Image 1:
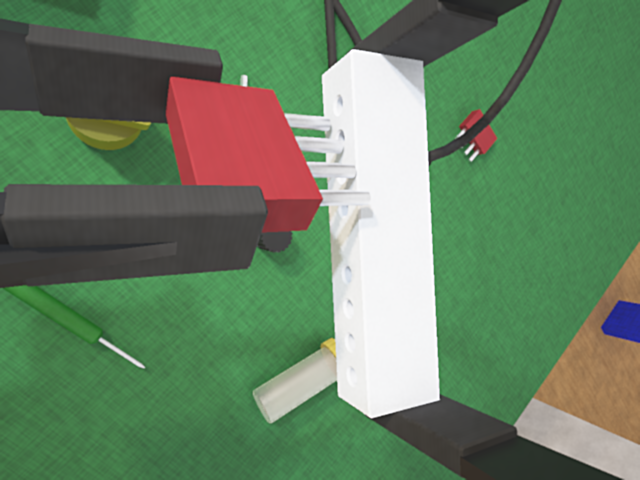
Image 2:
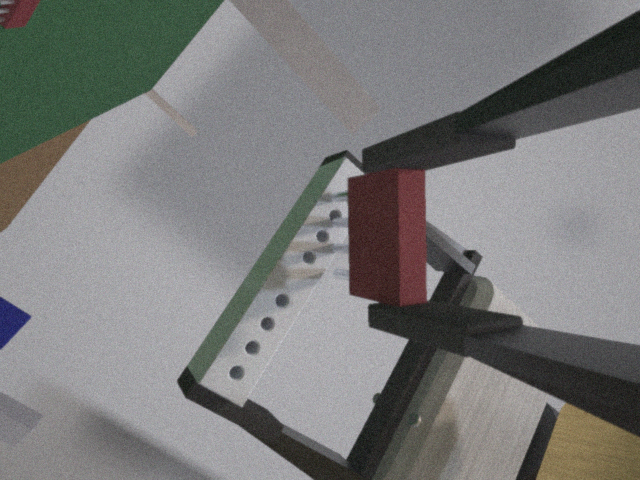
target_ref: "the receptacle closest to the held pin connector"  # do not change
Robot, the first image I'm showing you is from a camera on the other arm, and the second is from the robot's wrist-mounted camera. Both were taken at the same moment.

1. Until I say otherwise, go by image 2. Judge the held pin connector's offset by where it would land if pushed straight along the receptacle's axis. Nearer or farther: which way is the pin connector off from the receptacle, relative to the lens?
Farther
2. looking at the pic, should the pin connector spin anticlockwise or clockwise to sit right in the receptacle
clockwise
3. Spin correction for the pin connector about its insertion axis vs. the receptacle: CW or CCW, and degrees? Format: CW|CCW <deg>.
CW 37
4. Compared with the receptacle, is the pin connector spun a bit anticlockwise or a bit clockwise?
anticlockwise
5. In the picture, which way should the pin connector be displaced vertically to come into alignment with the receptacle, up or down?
Up
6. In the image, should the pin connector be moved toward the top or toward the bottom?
Top
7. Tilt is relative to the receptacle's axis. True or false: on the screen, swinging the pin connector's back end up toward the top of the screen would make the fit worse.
False
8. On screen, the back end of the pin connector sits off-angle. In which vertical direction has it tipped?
Down
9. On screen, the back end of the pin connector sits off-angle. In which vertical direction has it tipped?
Down
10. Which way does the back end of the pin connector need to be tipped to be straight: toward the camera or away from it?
The back end needs to be tipped toward the camera.
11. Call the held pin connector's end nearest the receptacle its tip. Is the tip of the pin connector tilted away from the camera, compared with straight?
No
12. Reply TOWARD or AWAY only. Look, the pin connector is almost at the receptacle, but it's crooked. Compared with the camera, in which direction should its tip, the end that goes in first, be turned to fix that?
AWAY
